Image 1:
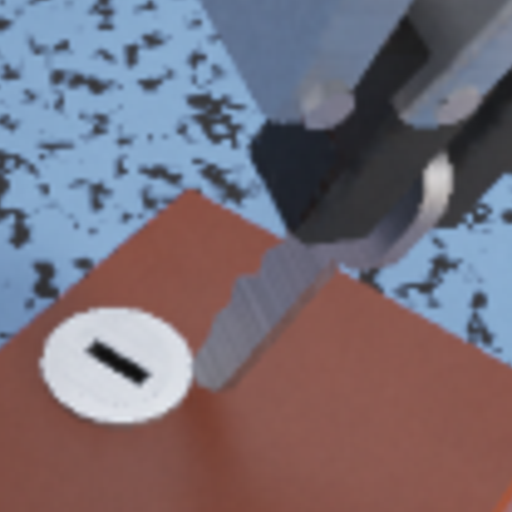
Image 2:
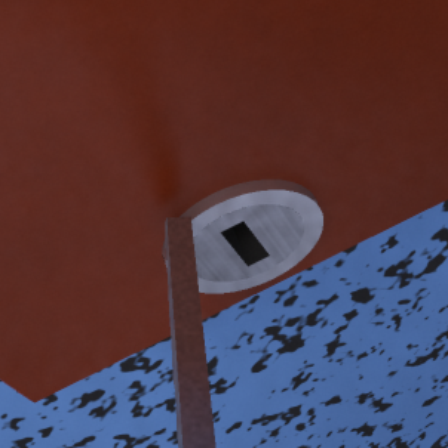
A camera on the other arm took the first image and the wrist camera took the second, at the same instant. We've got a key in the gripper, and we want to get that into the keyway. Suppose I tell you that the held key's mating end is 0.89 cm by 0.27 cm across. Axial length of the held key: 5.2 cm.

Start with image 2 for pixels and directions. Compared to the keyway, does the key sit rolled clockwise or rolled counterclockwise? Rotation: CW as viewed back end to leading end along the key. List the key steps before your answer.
Across its leading end, its midline runs from x=165, y=231 to x=188, y=231
Matched to the keyway, that would run from x=166, y=236 to x=187, y=227
So it's rolled about 27° clockwise
=> Clockwise

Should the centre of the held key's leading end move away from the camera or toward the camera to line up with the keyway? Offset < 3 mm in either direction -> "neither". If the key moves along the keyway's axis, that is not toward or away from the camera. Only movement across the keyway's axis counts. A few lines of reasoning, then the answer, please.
Image 2: leading end at x=177, y=231, keyway at x=245, y=244
Image 1: leading end at x=201, y=373, keyway at x=117, y=362
Let g be the gap along the axis, d the offset away from image 2's camera, and s the offset to the right in image 2
s ≈ -7.1 mm
In image 2 it looks -3.9 mm out along the axis: 0.86 g + 0.52 d + 0.02 s = -3.9
In image 1 it looks 11.1 mm across the axis (right is positive): -0.7 d - 0.71 s = 11.1
Solving: g = 0.9 mm, d = -8.7 mm
=> Away

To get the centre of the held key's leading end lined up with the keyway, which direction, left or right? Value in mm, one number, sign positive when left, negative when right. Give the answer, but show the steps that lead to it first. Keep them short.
Leading end at x=177, y=231, keyway at x=245, y=244
Gap along the axis ≈ 0.8 mm
Pushed straight in, it lands at x=175, y=225
Its miss has a component of 60.4 px left
Scale that way ≈ 8.53 px/mm
Offset = 60.4 / 8.53 = 7.1 mm
=> -7.1

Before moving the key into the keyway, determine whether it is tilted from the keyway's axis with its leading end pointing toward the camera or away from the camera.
Away

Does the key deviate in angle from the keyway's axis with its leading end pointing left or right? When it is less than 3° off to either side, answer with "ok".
Right

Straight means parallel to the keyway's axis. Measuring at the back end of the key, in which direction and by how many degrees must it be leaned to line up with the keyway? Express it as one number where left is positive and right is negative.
-8°
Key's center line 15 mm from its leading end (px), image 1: x=252, y=311
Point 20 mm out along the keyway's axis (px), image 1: x=127, y=251
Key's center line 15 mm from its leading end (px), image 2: x=185, y=333
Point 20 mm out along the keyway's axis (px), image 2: x=308, y=408
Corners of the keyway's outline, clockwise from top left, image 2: x=220, y=232, x=243, y=220, x=270, y=255, x=247, y=266
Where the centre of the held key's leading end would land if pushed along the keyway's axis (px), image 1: x=200, y=377

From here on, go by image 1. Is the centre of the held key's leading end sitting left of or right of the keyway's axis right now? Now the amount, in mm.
Right, 11.2 mm

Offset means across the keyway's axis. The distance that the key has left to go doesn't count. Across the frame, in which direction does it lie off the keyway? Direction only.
right

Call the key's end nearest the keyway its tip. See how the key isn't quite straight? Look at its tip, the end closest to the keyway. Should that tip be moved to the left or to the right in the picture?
Right

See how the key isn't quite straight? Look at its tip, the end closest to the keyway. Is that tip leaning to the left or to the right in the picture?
Left
